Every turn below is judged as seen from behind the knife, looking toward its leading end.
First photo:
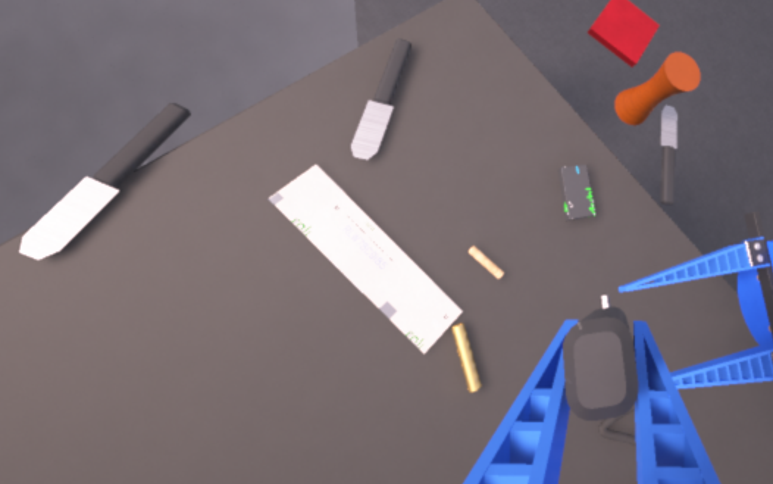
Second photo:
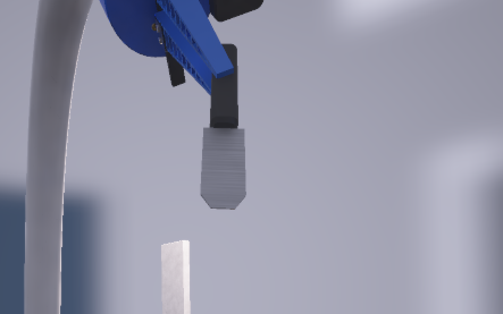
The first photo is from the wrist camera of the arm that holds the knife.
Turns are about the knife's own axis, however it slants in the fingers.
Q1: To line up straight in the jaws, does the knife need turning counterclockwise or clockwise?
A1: Clockwise
